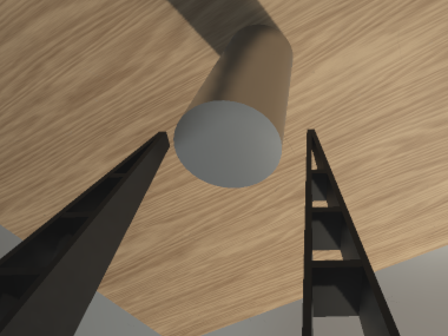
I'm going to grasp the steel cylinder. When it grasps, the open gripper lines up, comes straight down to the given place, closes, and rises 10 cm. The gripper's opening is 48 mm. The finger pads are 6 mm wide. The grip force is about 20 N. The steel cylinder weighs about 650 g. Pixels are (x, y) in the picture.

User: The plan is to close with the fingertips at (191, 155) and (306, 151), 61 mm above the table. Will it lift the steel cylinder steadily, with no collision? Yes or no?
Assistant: No
